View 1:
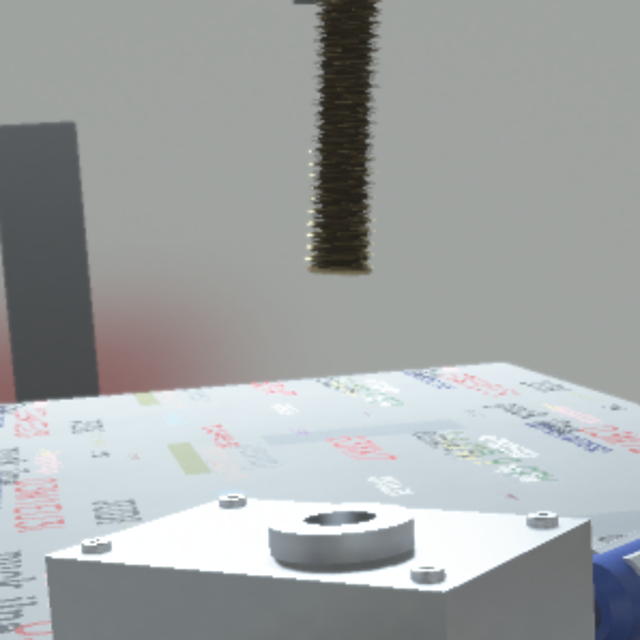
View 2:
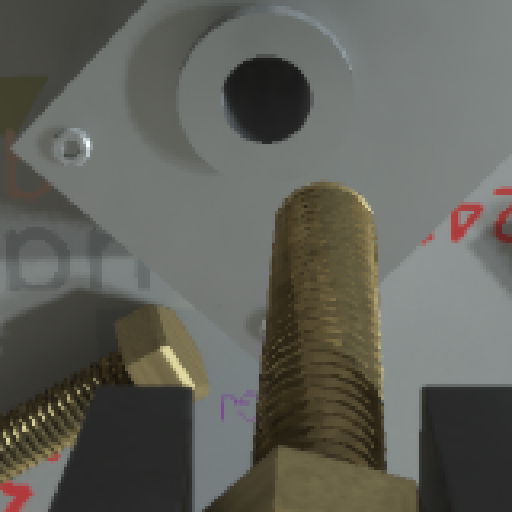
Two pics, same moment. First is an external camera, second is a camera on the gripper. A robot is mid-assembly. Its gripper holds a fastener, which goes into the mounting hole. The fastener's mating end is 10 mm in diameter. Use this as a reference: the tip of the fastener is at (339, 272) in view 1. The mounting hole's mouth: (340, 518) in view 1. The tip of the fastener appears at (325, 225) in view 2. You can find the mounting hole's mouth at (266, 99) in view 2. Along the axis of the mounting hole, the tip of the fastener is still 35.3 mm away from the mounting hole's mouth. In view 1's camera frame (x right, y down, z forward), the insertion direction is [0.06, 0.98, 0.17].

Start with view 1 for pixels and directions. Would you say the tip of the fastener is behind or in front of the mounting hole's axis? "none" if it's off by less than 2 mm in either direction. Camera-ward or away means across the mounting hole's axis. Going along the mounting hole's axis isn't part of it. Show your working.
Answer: View 1: leading end at (339, 272), mounting hole at (340, 518)
View 2: leading end at (325, 225), mounting hole at (266, 99)
Let g be the gap along the axis, d the offset away from view 1's camera, and s the offset to the right in view 1
s ≈ 2.1 mm
In view 1 it looks 35.8 mm out along the axis: 0.98 g + 0.2 d = 35.8
In view 2 it looks 5.4 mm across the axis (right is positive): 0.98 d - 0.2 s = 5.4
Solving: g = 35.3 mm, d = 5.9 mm
Final answer: behind

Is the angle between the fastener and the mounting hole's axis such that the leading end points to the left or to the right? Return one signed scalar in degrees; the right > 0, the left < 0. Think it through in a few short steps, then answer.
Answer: Leading end at (339, 272)
30 mm back along its center line: (346, 60)
If it were straight, that would be at (326, 61)
The difference has a component of 20.4 px to the right
At about 7.03 px/mm, that's 20.4 / 7.03 = 2.9 mm
Its rear end leans asin(2.9 / 30) = 6° that way, so its leading end points to the left
Final answer: -6

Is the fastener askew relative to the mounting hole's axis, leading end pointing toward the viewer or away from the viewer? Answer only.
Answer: away
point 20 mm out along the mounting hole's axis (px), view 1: (331, 382)
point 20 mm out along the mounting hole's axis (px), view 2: (267, 148)
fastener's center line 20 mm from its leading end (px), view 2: (322, 326)
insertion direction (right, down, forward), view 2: [0.00, -0.22, 0.98]
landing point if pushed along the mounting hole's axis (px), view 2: (312, 124)
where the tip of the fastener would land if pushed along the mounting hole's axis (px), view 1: (353, 509)

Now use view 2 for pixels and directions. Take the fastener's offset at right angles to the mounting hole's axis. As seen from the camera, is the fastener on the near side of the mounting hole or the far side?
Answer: far
